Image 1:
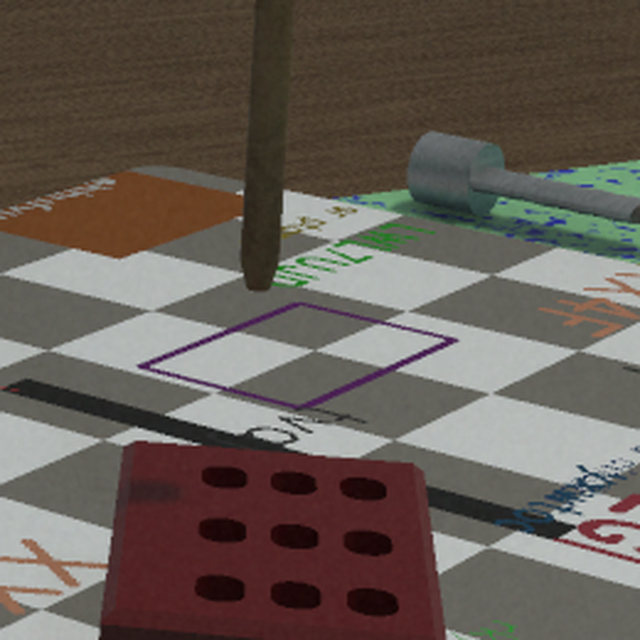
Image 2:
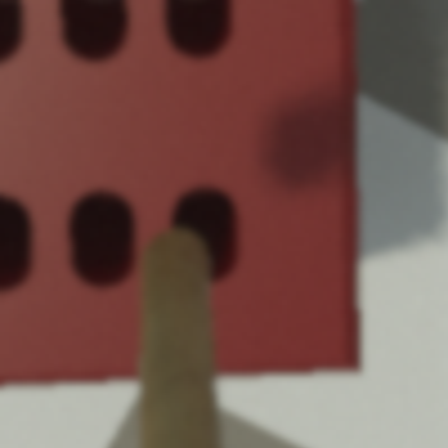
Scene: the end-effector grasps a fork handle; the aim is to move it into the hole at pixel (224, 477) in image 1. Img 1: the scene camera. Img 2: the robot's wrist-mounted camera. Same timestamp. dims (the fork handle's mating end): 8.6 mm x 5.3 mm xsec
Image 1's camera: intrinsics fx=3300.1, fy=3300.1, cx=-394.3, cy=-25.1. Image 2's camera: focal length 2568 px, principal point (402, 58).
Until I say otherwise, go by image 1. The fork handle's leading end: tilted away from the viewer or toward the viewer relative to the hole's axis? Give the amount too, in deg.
0°
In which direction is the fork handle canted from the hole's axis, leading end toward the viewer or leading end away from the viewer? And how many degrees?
0°
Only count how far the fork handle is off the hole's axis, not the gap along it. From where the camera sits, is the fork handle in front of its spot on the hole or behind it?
in front
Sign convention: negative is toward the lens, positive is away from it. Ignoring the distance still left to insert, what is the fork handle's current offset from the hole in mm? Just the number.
-5.0
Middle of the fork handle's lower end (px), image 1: (258, 286)
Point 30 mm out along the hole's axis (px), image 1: (236, 274)
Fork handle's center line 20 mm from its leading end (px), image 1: (266, 146)
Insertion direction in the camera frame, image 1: [-0.02, 0.98, 0.19]
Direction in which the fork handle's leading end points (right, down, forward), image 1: [-0.02, 0.98, 0.19]
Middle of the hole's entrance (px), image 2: (205, 235)
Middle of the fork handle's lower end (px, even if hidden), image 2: (174, 267)
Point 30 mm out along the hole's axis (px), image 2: (212, 325)
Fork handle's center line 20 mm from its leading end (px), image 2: (177, 337)
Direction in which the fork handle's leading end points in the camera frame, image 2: [-0.10, -0.18, 0.98]
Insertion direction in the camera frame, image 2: [-0.10, -0.18, 0.98]
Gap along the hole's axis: 29.9 mm
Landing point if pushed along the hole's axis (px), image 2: (172, 184)
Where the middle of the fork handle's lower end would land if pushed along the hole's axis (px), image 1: (245, 491)
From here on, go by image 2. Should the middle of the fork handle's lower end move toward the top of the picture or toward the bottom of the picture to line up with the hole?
Down
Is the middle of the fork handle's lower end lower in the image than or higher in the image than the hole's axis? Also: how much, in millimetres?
Higher, 5.0 mm
